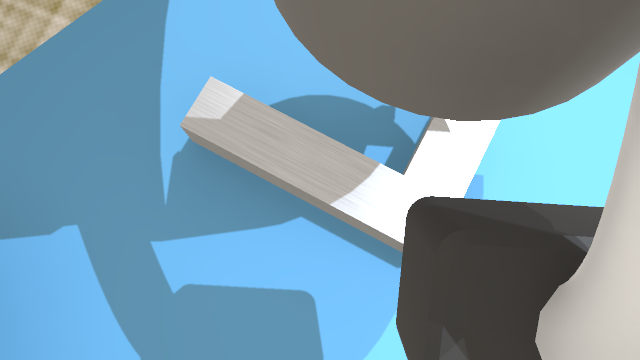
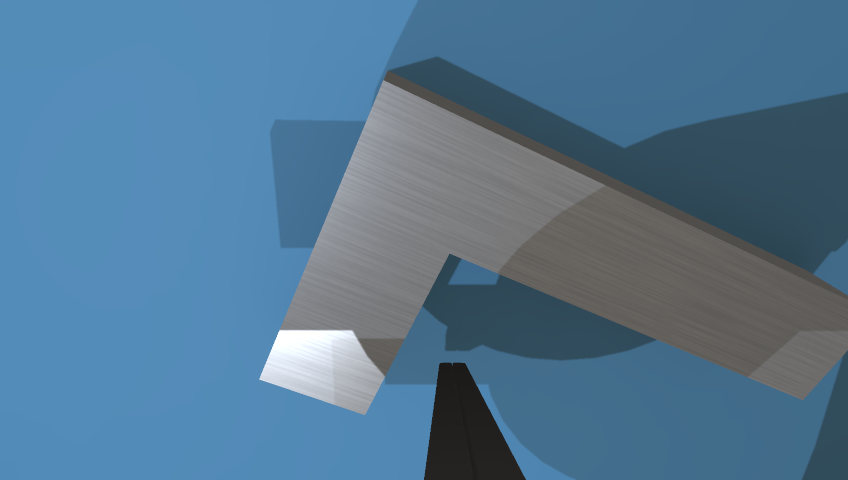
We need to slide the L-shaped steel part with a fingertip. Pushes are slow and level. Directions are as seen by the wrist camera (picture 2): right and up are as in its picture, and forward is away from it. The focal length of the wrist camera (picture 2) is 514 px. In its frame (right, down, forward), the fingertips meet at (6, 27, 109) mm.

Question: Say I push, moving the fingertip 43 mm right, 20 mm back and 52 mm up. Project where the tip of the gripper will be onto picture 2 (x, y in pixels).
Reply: (708, 95)

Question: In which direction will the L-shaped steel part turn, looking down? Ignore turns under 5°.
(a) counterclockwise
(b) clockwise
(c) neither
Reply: a
